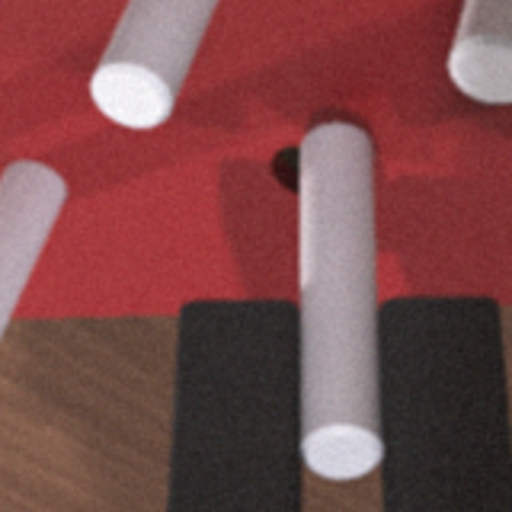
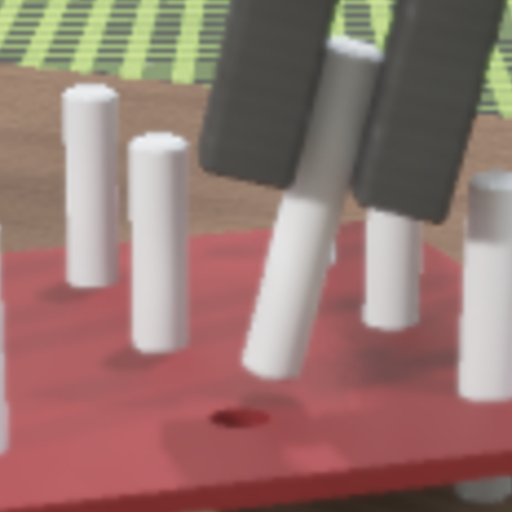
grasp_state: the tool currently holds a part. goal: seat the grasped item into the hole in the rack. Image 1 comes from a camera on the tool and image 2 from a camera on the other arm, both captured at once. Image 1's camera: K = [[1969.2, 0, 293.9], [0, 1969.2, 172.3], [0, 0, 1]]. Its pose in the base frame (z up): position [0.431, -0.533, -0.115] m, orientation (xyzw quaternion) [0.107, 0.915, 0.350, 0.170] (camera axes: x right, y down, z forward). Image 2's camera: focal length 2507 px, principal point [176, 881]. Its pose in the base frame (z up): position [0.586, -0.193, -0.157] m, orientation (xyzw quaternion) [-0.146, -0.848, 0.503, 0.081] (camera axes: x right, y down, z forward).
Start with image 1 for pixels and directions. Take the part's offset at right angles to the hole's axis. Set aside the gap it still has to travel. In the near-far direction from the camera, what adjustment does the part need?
Move it farther from the camera.

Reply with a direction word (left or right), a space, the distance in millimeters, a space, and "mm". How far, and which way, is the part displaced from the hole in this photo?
right 2 mm
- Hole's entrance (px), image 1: [305, 171]
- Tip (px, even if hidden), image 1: [336, 145]
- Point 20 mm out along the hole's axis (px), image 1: [249, 333]
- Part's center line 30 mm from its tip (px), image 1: [340, 416]
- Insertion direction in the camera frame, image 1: [0.24, -0.68, 0.70]
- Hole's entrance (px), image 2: [239, 418]
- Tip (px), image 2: [270, 372]
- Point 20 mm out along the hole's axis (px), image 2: [239, 222]
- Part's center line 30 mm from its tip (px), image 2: [343, 83]
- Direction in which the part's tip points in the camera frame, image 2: [-0.22, 0.86, 0.47]
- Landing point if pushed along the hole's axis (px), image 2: [270, 398]
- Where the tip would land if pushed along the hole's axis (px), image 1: [343, 124]

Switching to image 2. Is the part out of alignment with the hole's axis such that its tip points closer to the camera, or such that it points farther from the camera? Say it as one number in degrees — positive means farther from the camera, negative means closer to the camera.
-1

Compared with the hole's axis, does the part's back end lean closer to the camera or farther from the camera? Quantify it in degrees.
Farther, 1°
